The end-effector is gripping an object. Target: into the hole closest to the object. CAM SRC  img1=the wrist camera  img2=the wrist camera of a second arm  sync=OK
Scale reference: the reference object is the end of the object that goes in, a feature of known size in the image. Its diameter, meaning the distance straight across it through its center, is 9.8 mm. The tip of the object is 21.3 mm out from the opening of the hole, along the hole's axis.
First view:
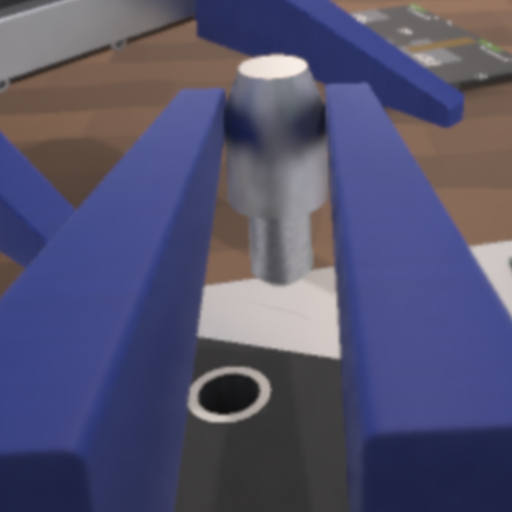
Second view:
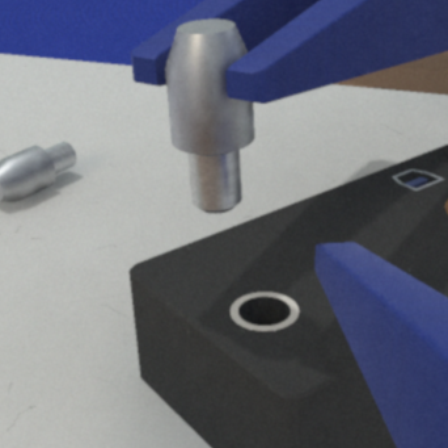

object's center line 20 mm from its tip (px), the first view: (276, 159)
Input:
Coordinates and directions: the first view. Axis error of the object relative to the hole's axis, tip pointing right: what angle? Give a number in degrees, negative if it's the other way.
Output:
-1
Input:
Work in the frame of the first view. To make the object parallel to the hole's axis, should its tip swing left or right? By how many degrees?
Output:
right, 1 degree
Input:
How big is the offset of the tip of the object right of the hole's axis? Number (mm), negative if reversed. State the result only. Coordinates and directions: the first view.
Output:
9.8
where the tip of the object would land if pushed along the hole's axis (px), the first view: (288, 386)
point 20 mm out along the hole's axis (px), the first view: (220, 287)
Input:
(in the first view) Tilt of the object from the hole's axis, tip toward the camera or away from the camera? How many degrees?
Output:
0 degrees
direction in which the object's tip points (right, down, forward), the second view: [0.08, 0.90, 0.44]
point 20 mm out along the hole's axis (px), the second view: (262, 221)
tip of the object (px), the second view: (217, 205)
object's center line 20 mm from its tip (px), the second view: (211, 107)
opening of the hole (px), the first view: (229, 393)
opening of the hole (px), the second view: (264, 310)
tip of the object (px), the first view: (282, 274)
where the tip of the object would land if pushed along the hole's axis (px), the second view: (221, 298)
